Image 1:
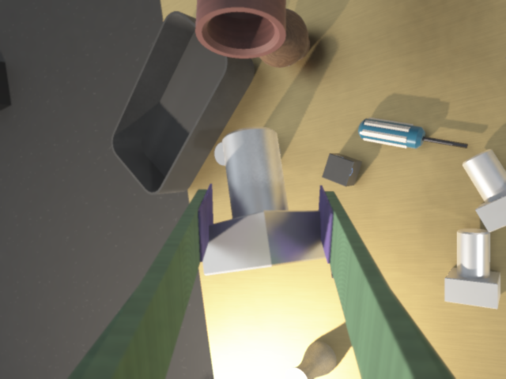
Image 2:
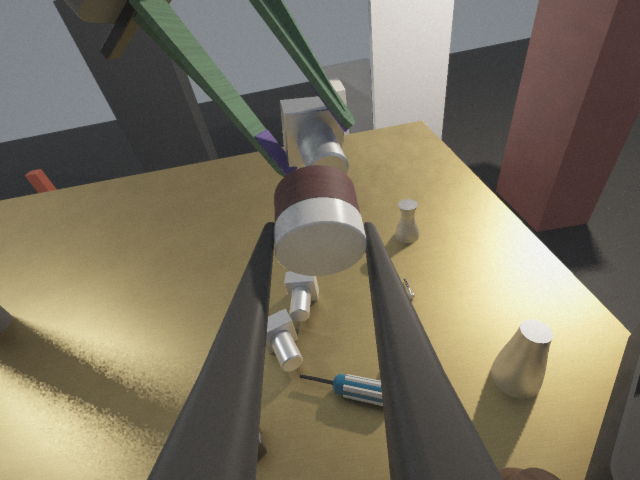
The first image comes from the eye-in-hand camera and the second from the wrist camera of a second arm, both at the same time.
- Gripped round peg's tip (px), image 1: (249, 135)
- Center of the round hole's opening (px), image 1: (240, 35)
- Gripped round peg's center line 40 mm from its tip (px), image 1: (264, 239)
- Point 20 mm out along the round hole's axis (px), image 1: (239, 88)
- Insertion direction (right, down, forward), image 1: [0.01, -0.98, 0.18]
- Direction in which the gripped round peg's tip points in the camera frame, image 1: [-0.14, -0.98, 0.17]
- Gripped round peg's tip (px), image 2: (328, 172)
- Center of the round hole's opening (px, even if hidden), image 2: (314, 197)
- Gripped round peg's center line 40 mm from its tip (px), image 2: (312, 132)
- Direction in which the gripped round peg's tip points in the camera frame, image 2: [0.19, 0.71, -0.68]
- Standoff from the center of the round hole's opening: 31.1 mm
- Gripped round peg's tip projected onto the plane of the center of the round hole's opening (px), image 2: (336, 220)
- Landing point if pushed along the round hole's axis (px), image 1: (250, 60)
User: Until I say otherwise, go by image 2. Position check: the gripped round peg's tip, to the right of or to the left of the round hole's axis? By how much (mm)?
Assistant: Right, 7.5 mm
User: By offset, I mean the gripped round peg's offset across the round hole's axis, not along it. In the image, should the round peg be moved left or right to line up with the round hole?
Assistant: Left
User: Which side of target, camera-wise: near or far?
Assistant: Far.
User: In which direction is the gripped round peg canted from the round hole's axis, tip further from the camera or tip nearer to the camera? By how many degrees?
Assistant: Nearer, 5.4°
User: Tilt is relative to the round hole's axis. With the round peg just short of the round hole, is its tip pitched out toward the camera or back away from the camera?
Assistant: Out toward the camera
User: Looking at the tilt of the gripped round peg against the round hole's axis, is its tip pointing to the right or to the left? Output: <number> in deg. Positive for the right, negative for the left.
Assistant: 7.1
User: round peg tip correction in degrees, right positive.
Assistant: -7.1
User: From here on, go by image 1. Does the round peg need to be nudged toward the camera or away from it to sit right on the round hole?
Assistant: Toward it
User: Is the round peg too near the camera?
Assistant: No
